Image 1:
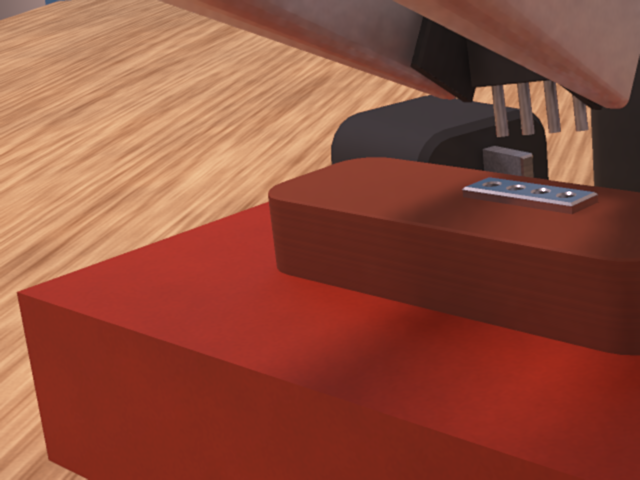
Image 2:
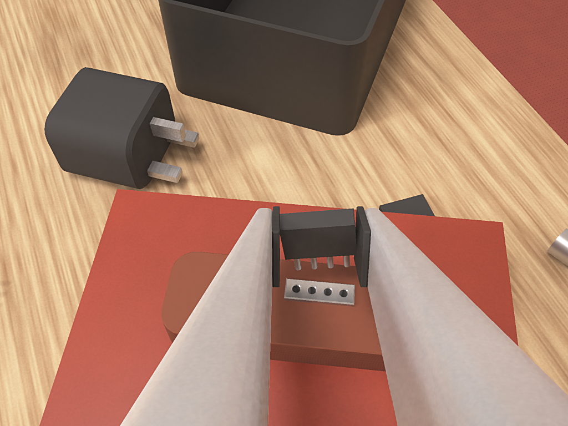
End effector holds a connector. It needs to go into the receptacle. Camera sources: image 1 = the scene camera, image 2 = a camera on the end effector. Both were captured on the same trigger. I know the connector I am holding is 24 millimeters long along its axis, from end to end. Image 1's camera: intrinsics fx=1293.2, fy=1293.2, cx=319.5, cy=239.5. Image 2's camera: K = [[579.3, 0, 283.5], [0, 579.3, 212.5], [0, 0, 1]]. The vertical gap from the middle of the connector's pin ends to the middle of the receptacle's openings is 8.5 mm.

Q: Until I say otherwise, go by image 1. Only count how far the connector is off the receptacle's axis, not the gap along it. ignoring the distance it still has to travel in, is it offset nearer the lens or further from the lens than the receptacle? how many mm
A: further from the lens, 3.4 mm
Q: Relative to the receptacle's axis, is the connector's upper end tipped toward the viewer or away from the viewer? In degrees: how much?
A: Away, 9°
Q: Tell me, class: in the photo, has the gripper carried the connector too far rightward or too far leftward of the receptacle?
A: It has carried it too far rightward.
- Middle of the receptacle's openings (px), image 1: (528,189)
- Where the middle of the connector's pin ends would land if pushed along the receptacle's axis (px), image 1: (544,182)
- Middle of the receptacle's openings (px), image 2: (319,290)
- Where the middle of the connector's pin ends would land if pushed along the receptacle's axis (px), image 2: (321,278)
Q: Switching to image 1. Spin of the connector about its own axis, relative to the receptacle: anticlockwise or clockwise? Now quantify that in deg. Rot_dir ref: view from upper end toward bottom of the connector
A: Anticlockwise, 6°
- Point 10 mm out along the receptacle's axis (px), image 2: (321,276)
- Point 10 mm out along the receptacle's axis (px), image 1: (524,130)
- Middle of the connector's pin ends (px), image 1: (541,133)
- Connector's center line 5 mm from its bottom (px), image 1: (538,103)
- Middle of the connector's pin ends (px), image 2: (322,266)
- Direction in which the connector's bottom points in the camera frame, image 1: [0.13, 0.98, 0.14]
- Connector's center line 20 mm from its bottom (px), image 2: (317,226)
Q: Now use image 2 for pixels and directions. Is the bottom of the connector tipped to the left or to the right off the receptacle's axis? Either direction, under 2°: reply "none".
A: Right
